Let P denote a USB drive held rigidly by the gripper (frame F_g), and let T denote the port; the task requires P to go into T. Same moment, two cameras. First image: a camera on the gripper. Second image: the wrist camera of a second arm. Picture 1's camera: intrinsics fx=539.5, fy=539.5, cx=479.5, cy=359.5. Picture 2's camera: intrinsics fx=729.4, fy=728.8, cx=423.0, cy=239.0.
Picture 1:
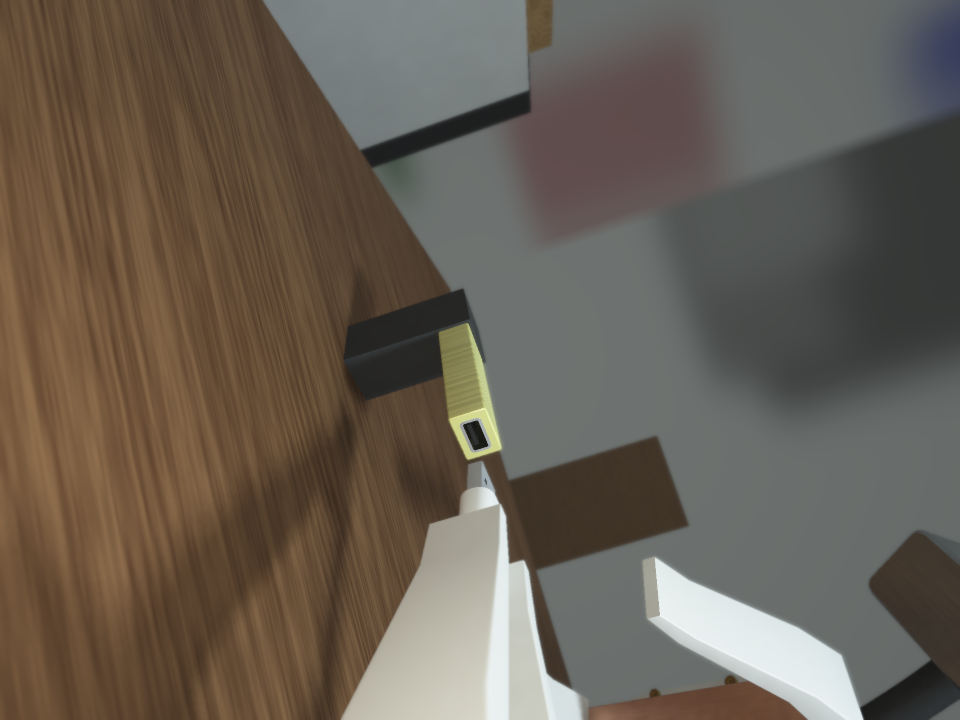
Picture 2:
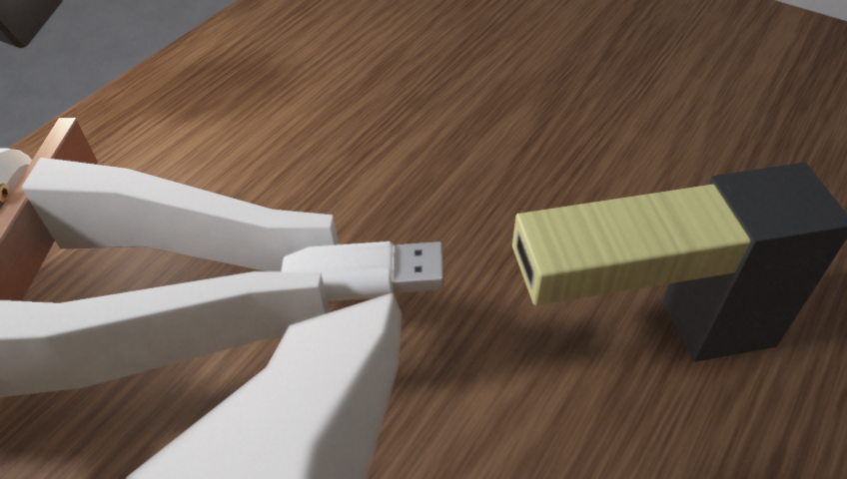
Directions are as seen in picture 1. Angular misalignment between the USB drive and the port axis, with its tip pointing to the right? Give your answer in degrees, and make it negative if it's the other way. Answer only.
+7

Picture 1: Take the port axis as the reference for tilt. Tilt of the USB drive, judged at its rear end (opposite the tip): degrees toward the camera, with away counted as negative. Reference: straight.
10°

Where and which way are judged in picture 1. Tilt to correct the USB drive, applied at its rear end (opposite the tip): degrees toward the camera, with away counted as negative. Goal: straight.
-10°

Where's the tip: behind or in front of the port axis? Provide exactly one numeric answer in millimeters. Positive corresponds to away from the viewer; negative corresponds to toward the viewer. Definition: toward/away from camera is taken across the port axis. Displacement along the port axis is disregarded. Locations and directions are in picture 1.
-2.2
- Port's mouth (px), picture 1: (475, 435)
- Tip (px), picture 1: (481, 477)
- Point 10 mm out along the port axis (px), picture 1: (479, 457)
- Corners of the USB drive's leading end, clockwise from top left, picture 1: (467, 463), (482, 459), (495, 490), (481, 494)
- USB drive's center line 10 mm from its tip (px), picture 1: (481, 500)
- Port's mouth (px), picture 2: (525, 259)
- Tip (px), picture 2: (442, 265)
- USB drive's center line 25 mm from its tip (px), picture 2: (341, 272)
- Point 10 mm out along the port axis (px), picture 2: (485, 265)
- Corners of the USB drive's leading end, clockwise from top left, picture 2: (441, 241), (442, 253), (443, 290), (442, 278)
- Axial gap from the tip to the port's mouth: 20.1 mm
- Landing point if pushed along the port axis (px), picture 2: (522, 252)
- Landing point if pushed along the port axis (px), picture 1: (473, 431)

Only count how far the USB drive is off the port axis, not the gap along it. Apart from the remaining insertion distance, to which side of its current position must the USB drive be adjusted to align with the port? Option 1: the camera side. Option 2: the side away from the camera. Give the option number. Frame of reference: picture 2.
1

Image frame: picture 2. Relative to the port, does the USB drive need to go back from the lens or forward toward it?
Forward toward the lens, 1.4 mm.
